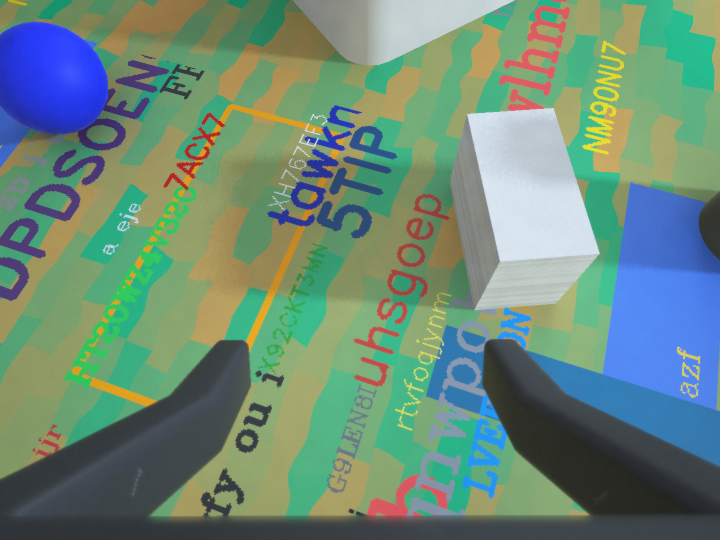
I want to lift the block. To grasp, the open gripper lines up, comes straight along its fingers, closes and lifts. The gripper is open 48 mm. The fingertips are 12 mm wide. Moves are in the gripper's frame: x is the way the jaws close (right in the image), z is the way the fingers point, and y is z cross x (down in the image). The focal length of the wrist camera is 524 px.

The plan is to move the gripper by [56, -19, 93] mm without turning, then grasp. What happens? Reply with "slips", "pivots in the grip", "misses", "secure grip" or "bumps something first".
secure grip
